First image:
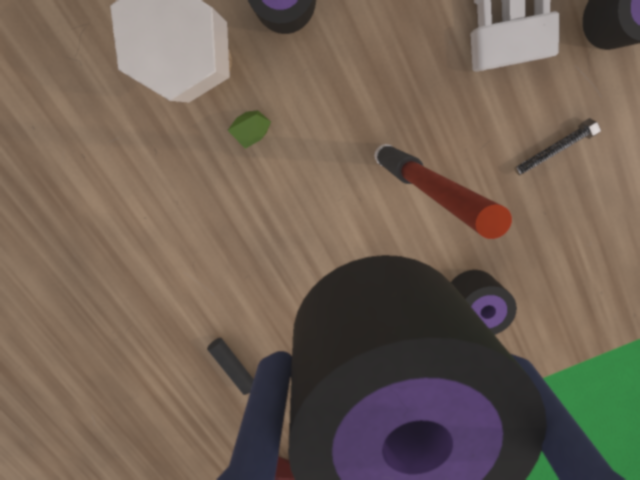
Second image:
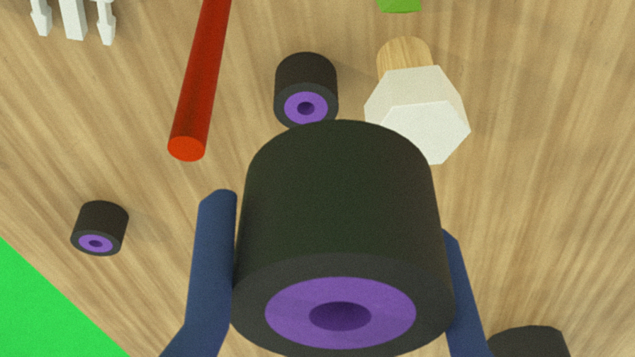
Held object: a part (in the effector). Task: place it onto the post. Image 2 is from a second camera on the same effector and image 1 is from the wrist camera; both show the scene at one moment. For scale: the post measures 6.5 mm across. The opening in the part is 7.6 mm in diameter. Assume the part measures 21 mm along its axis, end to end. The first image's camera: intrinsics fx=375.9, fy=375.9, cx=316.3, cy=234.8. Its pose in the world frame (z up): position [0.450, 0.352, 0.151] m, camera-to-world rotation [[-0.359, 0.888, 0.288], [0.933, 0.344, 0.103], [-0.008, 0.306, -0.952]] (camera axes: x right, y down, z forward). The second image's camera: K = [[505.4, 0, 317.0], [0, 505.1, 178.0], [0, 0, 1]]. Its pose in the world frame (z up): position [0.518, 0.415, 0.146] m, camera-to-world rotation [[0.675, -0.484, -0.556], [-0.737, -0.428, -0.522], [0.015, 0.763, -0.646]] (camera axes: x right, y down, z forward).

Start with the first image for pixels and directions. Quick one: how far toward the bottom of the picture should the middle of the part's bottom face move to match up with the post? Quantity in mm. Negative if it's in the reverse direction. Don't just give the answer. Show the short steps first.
Leading end at (378,332), post at (493,222)
Gap along the axis ≈ 13.2 mm
Pushed straight on, it lands at (368,295)
Its miss has a component of 73.5 px toward the bottom of the picture
Scale that way ≈ 5.02 px/mm
Offset = 73.5 / 5.02 = 14.6 mm
=> -14.6

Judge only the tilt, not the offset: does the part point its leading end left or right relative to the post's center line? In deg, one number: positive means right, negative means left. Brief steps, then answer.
Leading end at (378,332)
20 mm back along its center line: (414,437)
If it were straight, that would be at (406,434)
The difference has a component of 8.3 px right
At about 9.18 px/mm, that's 8.3 / 9.18 = 0.9 mm
Its tail end leans asin(0.9 / 20) = 3° that way, so its leading end points left
=> -3
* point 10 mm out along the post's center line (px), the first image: (522,239)
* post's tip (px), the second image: (186,149)
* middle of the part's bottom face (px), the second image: (338,185)
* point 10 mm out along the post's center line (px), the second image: (176,194)
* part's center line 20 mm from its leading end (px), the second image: (339,307)
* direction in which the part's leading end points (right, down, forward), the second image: [0.02, -0.74, 0.68]
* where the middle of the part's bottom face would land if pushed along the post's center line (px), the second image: (335,124)

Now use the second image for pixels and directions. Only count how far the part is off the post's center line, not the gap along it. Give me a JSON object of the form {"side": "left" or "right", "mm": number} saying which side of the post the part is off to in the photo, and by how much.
{"side": "right", "mm": 24.7}
